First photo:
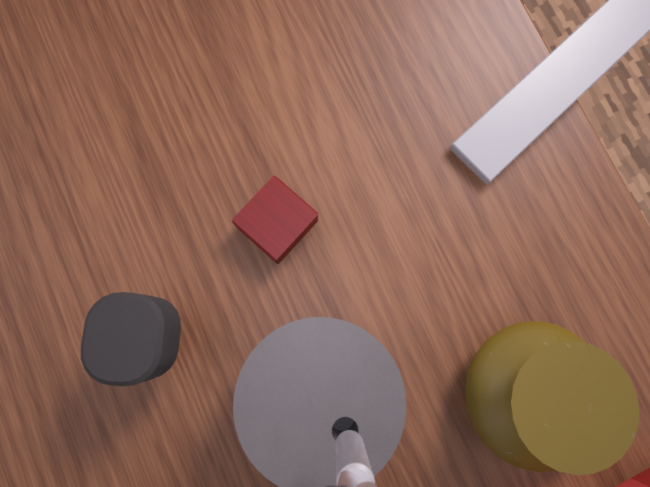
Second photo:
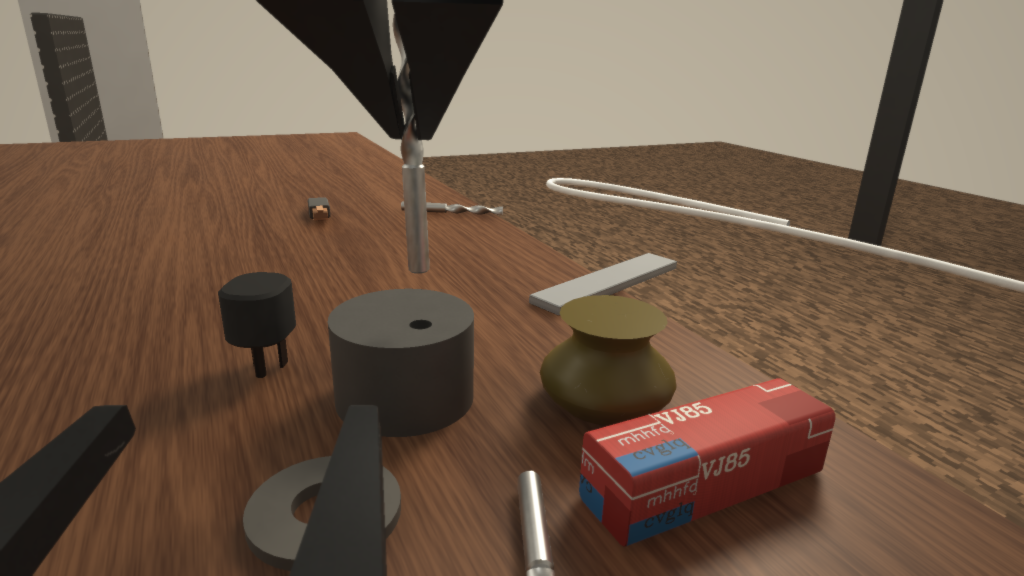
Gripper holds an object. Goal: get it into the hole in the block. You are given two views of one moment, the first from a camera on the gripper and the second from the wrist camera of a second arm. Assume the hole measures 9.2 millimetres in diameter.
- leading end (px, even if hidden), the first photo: (349, 444)
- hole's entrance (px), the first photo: (345, 430)
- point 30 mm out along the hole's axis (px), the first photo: (351, 453)
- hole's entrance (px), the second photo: (420, 324)
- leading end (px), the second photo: (419, 270)
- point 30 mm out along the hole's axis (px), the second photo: (418, 253)
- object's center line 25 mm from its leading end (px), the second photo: (415, 208)
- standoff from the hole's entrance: 23 mm
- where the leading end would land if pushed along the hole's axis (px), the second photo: (420, 323)
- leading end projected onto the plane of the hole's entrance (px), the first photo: (345, 428)
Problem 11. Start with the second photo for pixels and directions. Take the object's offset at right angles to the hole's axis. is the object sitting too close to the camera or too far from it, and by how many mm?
too far from the camera, 1 mm
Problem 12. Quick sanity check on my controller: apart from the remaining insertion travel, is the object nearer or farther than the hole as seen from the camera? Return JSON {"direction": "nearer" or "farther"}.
{"direction": "farther"}
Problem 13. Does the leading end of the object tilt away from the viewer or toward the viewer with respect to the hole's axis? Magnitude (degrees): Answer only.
toward, 2°
